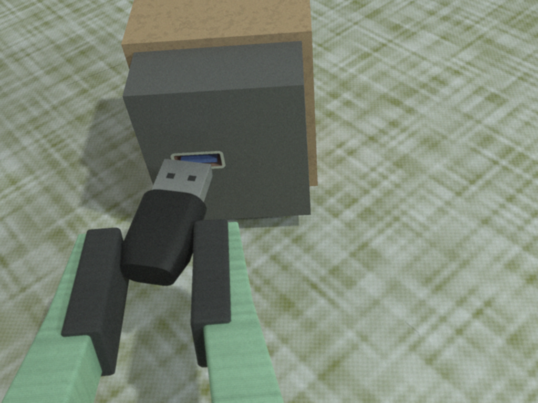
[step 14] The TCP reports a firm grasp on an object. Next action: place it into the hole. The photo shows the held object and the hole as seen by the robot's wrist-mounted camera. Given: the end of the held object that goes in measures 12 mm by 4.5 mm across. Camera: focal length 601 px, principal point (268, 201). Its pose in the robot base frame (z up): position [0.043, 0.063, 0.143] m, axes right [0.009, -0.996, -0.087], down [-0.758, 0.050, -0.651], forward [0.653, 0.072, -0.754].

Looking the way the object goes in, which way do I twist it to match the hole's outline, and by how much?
Counterclockwise, 3.7°
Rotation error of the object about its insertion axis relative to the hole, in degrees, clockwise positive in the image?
+3.7
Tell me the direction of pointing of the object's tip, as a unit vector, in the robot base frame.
[0.99, -0.17, -0.03]
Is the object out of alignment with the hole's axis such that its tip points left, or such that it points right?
Right
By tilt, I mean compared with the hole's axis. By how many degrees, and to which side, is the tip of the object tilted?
9.6° to the right
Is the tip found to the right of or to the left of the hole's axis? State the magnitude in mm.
Left, 2.2 mm
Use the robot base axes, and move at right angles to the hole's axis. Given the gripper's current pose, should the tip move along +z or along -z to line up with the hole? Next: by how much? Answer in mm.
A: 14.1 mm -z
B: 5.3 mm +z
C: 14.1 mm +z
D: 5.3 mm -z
D
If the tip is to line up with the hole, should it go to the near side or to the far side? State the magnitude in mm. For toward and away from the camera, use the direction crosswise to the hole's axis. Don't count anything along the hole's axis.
Far side, 4.9 mm
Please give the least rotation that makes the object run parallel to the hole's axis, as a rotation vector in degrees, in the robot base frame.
[0, -2, 10]
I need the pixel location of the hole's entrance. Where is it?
(198, 160)
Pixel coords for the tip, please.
(188, 167)
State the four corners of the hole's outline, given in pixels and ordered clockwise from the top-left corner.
(173, 155), (220, 153), (222, 165), (177, 168)
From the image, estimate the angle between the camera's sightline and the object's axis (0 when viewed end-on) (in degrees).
48.3°
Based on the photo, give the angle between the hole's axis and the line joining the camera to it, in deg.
45.9°
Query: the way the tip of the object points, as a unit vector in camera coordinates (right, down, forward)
[0.18, -0.74, 0.65]
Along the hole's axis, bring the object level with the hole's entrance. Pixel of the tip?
(191, 146)
